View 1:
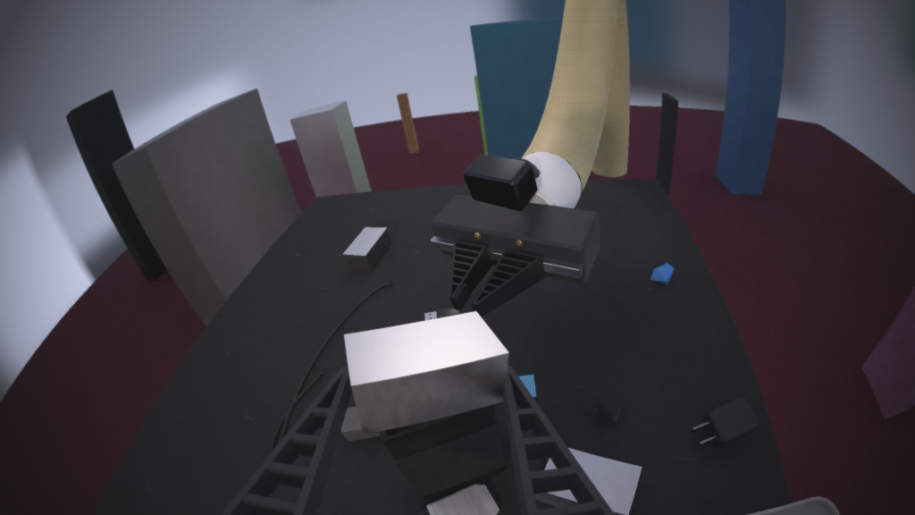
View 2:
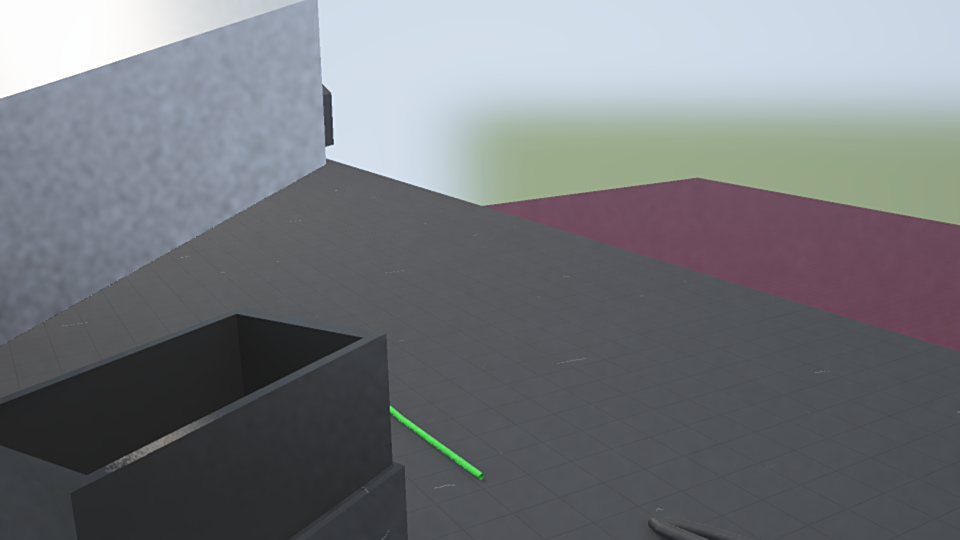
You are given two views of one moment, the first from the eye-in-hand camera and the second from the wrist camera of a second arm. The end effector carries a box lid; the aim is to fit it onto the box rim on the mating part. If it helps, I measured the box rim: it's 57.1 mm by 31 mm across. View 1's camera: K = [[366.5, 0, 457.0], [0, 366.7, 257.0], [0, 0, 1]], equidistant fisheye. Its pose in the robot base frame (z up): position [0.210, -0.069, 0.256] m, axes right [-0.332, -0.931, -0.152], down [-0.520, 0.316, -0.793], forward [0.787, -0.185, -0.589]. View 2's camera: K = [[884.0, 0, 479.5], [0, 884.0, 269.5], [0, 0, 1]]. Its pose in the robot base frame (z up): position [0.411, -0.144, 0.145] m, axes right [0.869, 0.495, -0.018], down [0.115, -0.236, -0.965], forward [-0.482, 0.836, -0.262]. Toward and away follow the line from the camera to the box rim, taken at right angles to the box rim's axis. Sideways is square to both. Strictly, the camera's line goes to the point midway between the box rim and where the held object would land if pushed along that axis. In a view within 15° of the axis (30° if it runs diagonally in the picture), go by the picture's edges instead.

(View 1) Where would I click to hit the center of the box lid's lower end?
(425, 392)
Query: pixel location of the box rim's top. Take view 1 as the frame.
(428, 398)
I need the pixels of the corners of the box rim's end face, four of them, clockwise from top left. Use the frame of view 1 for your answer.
(369, 392), (469, 357), (492, 401), (381, 441)
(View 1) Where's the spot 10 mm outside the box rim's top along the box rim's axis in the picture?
(423, 387)
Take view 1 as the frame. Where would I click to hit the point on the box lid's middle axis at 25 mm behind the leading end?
(421, 347)
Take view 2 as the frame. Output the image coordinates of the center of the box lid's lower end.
(97, 210)
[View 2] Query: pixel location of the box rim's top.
(178, 376)
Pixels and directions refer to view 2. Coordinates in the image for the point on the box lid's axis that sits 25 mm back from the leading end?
(61, 34)
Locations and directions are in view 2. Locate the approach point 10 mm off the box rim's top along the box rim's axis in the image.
(170, 308)
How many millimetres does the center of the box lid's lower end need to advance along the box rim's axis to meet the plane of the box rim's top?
22.8 mm
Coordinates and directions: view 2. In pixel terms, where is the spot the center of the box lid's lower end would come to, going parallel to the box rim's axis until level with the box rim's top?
(118, 363)
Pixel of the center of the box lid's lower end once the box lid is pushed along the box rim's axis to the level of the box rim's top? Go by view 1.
(436, 417)
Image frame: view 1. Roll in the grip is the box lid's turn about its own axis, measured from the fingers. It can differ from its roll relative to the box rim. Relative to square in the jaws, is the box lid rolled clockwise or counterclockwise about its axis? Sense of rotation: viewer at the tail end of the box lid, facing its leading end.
Counterclockwise
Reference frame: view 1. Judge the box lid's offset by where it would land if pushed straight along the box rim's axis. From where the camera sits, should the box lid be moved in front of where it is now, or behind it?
behind
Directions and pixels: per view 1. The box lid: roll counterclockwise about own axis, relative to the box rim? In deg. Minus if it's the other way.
1
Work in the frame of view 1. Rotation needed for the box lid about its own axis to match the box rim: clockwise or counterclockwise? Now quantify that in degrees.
Clockwise, 1 deg
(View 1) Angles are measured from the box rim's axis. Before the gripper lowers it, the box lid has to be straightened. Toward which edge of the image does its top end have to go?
Left
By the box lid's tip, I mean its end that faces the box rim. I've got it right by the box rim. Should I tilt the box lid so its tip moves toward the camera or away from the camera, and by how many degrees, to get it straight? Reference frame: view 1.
Tip away from the camera, 11°
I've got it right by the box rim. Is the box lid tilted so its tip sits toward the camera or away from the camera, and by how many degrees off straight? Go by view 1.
Tip toward the camera, 11°
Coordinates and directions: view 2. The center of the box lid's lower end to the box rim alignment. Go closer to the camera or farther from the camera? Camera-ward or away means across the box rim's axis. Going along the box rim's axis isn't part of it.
Closer
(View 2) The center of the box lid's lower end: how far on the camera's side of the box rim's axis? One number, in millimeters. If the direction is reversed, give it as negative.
-9.3
